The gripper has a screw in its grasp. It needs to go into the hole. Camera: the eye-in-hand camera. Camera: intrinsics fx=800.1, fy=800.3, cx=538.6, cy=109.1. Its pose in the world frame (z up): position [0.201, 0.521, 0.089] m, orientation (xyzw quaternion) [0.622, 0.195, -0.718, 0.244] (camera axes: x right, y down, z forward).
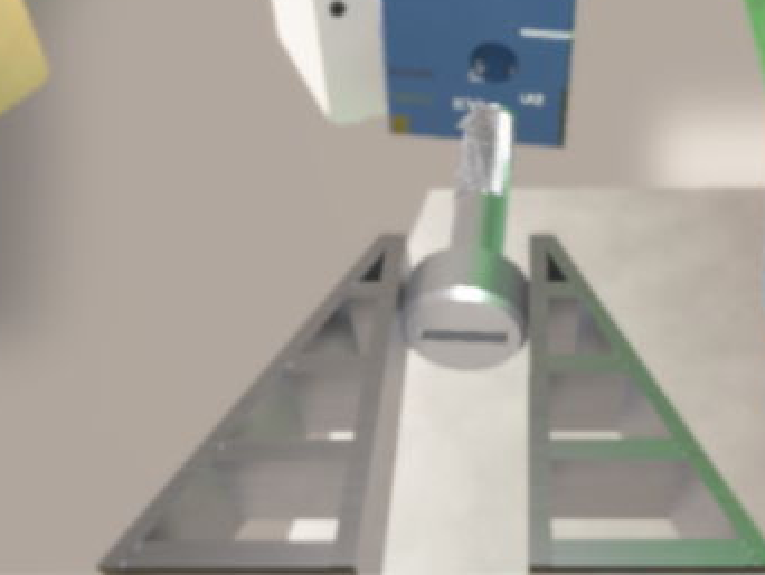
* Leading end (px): (491,122)
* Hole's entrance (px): (494,62)
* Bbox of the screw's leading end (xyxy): [467, 103, 515, 141]
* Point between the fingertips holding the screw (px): (470,264)
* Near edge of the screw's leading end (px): (495,103)
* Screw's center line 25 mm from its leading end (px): (479,210)
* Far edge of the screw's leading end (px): (487,140)
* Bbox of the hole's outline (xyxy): [470, 42, 517, 82]
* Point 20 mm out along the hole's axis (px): (481,117)
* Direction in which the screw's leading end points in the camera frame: [0.03, -0.60, 0.80]
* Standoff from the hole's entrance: 21.3 mm
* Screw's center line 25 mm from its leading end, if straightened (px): (473,209)
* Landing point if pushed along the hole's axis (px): (503,63)
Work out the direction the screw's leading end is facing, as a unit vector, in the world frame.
[-1.00, 0.01, 0.07]
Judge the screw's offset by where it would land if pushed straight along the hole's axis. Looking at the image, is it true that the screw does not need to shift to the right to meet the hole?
Yes
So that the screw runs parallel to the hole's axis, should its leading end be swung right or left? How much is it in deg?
3 deg right
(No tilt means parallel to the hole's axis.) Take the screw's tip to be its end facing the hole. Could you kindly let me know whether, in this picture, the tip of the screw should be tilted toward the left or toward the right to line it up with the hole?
The tip should be tilted toward the right.
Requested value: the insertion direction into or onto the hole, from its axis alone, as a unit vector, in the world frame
[-1.00, 0.00, 0.03]
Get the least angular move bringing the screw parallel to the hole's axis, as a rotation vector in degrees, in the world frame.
[0, -2, 0]
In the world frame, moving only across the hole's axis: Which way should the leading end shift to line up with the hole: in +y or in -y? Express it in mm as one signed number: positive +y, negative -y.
0.4
